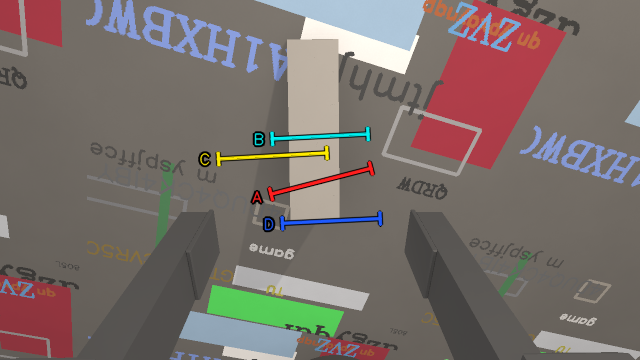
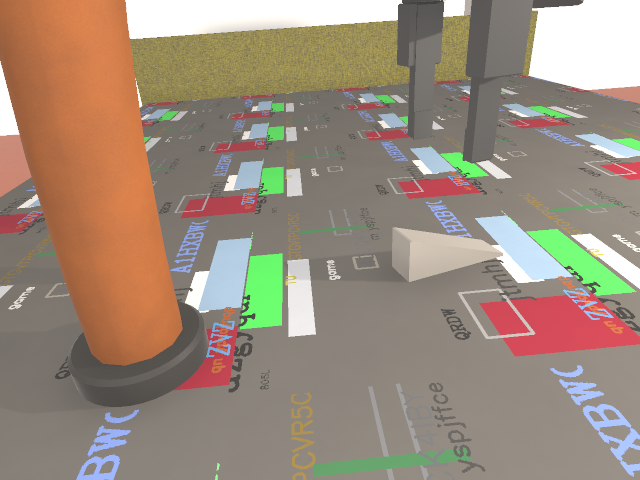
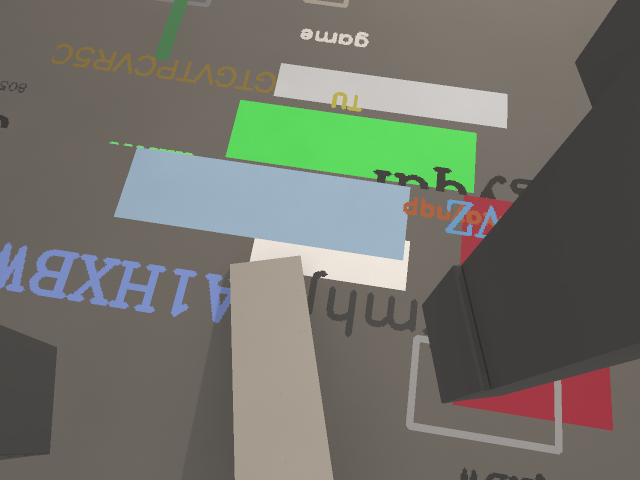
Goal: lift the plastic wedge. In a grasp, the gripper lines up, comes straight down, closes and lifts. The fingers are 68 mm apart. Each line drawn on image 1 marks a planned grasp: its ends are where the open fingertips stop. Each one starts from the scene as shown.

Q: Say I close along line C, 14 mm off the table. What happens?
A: A finger hits the plastic wedge on the way in.

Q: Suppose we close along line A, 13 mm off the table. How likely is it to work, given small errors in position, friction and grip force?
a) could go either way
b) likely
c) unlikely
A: b
